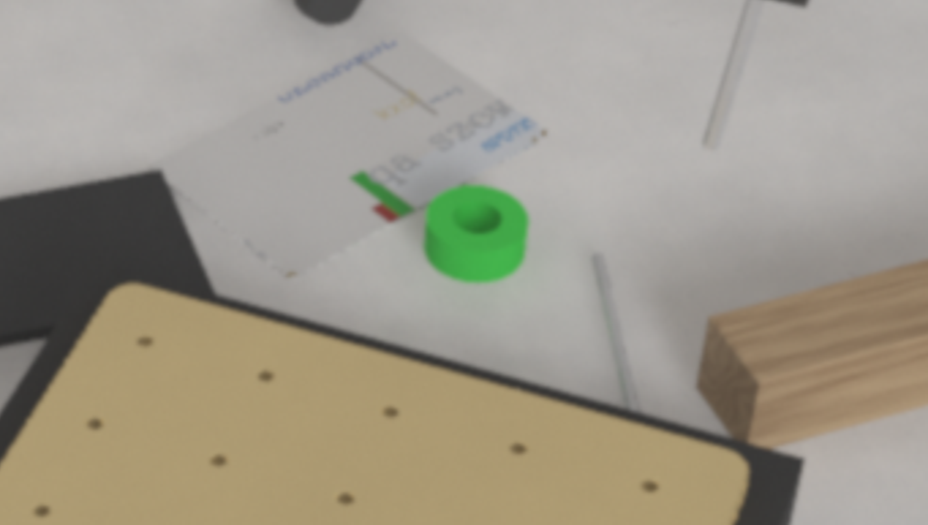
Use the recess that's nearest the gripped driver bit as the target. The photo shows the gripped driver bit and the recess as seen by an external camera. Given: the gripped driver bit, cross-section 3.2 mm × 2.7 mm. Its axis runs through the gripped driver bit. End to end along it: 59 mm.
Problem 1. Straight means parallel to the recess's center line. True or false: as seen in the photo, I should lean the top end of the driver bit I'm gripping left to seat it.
True
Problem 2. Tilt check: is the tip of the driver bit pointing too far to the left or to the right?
left
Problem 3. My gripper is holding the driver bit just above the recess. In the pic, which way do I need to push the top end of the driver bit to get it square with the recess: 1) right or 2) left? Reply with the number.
2
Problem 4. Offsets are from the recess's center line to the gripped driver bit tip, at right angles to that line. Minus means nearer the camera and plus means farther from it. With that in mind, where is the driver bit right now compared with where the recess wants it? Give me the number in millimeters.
+1 mm
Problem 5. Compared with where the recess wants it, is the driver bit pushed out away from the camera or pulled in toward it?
Pushed out
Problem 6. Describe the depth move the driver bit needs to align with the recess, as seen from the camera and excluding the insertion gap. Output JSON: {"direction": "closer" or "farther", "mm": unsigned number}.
{"direction": "closer", "mm": 1}
